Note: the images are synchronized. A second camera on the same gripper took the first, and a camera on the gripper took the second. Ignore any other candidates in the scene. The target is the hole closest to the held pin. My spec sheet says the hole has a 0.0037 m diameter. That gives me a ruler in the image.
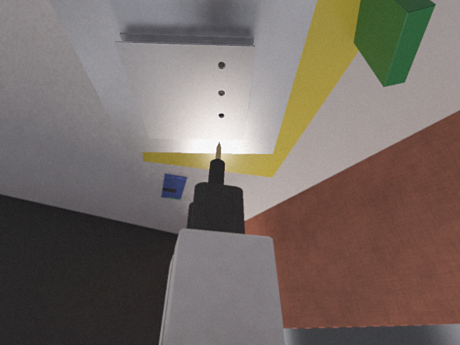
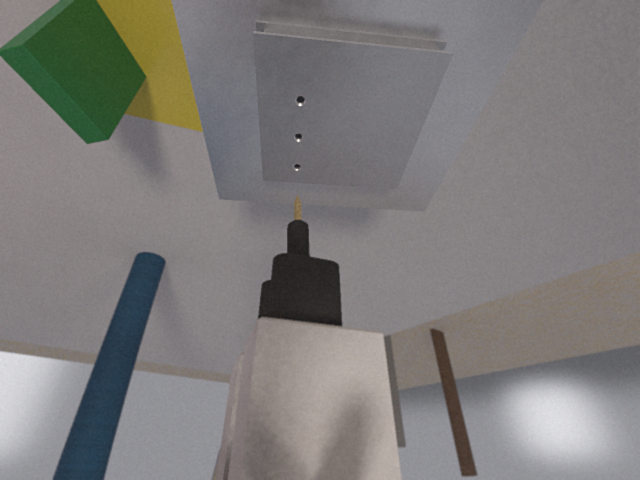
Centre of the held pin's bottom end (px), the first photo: (219, 141)
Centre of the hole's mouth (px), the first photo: (221, 93)
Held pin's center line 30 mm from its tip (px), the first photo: (216, 181)
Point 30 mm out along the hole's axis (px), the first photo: (220, 121)
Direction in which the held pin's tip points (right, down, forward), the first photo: [0.03, -0.81, 0.59]
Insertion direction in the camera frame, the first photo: [-0.01, -0.82, 0.58]
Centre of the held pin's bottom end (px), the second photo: (297, 195)
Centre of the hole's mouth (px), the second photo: (298, 137)
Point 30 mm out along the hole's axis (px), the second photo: (296, 176)
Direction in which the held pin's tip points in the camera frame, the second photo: [-0.05, -0.82, 0.56]
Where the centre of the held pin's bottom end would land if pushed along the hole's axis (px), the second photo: (300, 132)
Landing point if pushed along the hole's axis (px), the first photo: (220, 96)

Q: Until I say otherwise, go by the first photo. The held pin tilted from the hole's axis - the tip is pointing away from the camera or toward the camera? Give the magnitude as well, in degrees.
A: Away, 1 degree

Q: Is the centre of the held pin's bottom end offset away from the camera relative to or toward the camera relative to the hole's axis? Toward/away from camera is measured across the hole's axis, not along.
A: Away

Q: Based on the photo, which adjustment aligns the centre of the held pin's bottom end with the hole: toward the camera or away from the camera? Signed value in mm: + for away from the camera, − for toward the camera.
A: -3

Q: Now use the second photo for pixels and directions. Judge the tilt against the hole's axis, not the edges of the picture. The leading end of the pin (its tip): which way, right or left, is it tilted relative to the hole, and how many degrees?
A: Left, 3°

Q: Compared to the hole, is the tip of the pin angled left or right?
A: Left.

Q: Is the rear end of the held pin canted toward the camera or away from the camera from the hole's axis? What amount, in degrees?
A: Away, 1 degree
